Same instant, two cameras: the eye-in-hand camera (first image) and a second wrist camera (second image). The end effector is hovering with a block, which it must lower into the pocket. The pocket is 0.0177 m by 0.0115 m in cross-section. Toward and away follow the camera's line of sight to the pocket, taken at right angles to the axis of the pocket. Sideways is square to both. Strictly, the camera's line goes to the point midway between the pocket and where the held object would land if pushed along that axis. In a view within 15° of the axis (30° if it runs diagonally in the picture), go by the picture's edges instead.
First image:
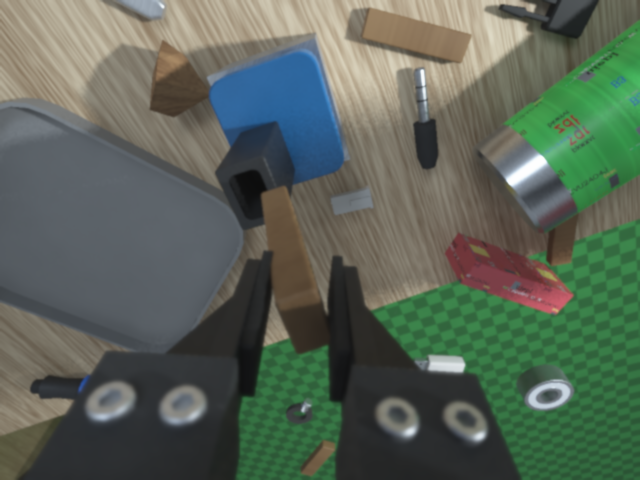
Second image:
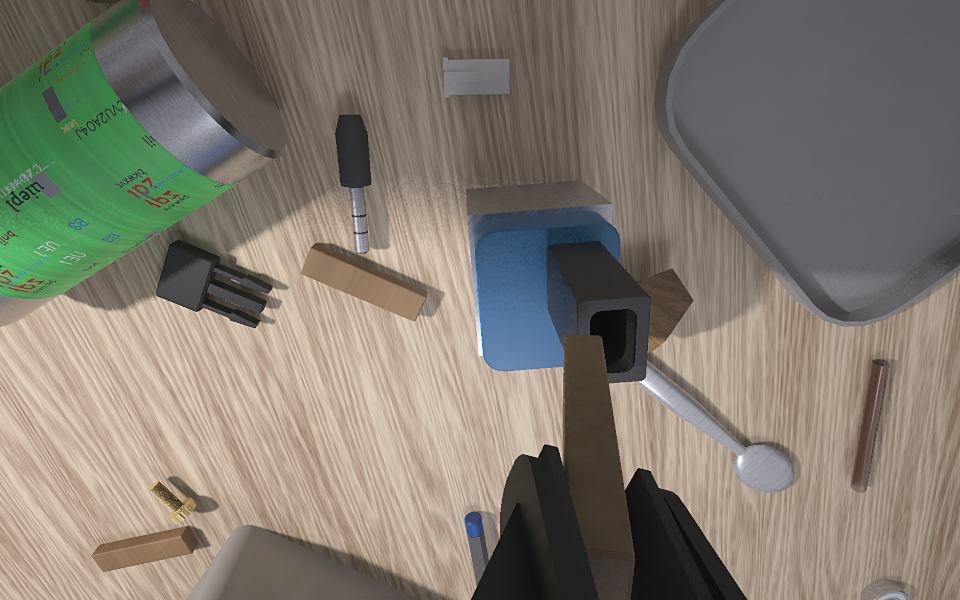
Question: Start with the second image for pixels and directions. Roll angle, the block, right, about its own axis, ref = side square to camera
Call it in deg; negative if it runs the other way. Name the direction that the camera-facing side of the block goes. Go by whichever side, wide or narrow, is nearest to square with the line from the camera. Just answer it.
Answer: 6

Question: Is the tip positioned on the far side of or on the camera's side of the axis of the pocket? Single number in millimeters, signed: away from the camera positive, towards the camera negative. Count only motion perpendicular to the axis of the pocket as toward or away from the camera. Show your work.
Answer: The second image: tip at (581, 362), pocket at (612, 342)
The first image: tip at (280, 209), pocket at (252, 195)
Let g be the gap along the axis, d the offset away from the second image's camera, and s the offset to the right in the second image
s ≈ -8.5 mm
In the second image it looks 0.5 mm out along the axis: 0.53 g + 0.84 d + 0.05 s = 0.5
In the first image it looks 0.9 mm out along the axis: 0.44 g - 0.37 d + 0.82 s = 0.9
Solving: g = 12.3 mm, d = -6.7 mm
Final answer: -6.7

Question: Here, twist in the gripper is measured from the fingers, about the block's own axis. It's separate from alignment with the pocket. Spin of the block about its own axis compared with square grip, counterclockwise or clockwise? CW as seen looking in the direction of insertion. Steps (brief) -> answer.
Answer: Across its tip, its midline runs from (566, 361) to (597, 362)
Square in the fingers, that would run from (567, 356) to (596, 367)
So it's rolled about 21° counterclockwise
Final answer: Counterclockwise

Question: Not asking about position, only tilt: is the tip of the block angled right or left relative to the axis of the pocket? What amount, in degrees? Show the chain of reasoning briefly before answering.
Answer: Tip at (581, 362)
50 mm back along its center line: (594, 553)
If it were straight, that would be at (667, 553)
The difference has a component of 63.9 px left
At about 7.54 px/mm, that's 63.9 / 7.54 = 8.5 mm
Its tail end leans asin(8.5 / 50) = 10° that way, so its tip points right
Final answer: 10° right

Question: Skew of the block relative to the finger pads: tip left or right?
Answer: Right

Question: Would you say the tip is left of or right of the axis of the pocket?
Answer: Left

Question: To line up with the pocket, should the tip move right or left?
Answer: Right

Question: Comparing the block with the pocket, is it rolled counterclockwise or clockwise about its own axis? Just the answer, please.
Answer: Clockwise
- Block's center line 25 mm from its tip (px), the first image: (288, 246)
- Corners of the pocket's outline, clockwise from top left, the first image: (226, 177), (258, 167), (277, 213), (247, 221)
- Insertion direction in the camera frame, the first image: [0.00, -0.52, 0.86]
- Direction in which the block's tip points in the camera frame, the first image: [-0.18, -0.46, 0.87]
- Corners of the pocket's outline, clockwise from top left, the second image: (590, 311), (637, 308), (634, 371), (589, 375)
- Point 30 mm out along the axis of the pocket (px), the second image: (656, 415)
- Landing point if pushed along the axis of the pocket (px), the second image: (570, 337)
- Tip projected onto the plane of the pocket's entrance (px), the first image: (283, 193)

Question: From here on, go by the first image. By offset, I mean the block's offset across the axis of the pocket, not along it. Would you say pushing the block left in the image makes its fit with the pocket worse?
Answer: No

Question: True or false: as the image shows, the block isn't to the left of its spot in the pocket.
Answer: True

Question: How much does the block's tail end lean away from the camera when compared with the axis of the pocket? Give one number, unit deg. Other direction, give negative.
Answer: -6

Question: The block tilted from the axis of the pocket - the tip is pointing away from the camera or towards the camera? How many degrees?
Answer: 6° away
